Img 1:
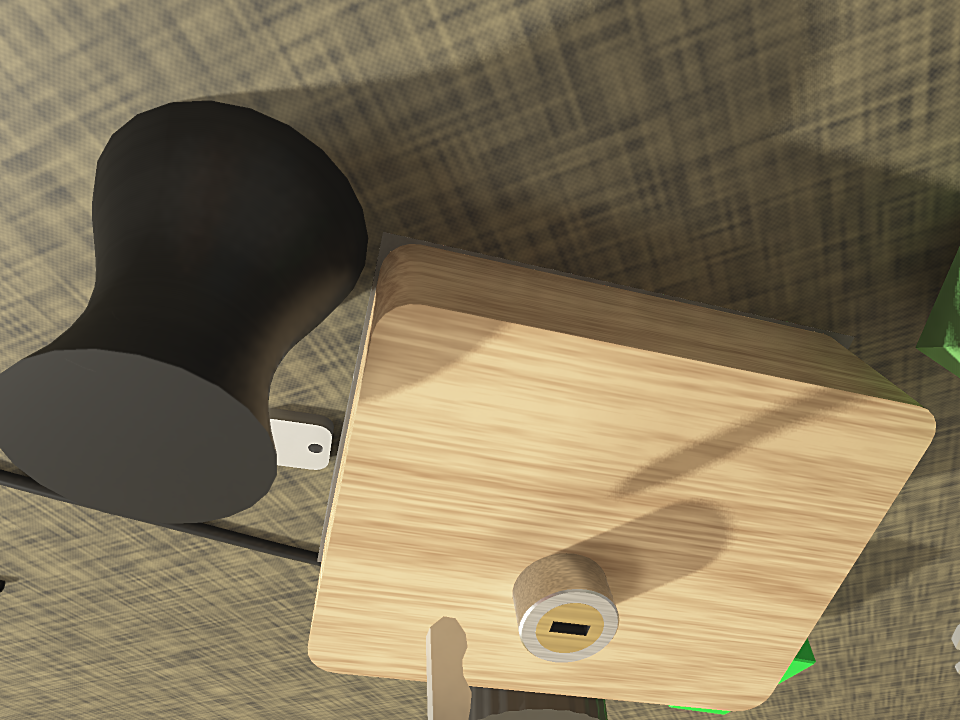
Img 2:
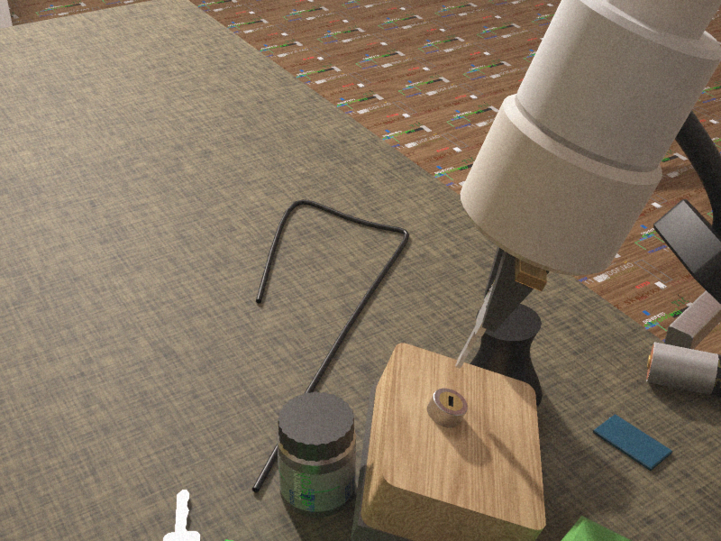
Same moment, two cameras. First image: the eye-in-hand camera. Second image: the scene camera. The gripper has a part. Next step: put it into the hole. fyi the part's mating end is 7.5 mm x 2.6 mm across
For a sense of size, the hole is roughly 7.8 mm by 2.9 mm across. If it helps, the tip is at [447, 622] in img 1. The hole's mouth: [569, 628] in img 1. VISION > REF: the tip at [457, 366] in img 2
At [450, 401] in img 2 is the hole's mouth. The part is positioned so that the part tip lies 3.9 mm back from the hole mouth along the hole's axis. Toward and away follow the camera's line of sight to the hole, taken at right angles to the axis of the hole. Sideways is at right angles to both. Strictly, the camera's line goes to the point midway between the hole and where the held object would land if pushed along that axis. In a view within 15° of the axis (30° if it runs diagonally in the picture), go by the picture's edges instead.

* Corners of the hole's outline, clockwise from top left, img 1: [553, 620], [590, 625], [586, 635], [548, 631]
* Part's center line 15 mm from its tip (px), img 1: [451, 695]
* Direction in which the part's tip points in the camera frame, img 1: [-0.09, -0.45, 0.89]
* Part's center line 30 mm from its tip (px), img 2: [478, 327]
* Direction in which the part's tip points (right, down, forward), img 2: [-0.32, 0.76, 0.57]
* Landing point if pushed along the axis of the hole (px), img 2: [455, 371]
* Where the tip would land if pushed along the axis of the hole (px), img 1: [446, 606]

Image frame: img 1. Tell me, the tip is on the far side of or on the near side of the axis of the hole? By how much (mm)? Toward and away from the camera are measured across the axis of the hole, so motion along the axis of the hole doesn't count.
Near side, 11.5 mm

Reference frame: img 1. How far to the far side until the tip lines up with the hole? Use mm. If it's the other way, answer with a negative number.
11.5

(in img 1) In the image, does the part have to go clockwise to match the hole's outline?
No.

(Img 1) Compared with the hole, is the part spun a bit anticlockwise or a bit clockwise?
clockwise
